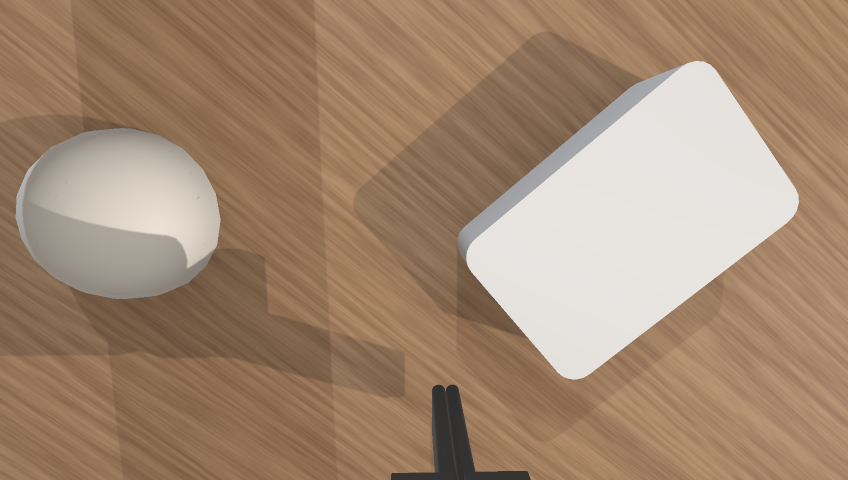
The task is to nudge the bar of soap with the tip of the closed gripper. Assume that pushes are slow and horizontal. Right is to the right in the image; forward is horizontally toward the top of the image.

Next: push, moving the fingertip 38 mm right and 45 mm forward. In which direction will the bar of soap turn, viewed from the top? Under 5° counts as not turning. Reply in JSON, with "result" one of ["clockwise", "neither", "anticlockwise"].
{"result": "neither"}
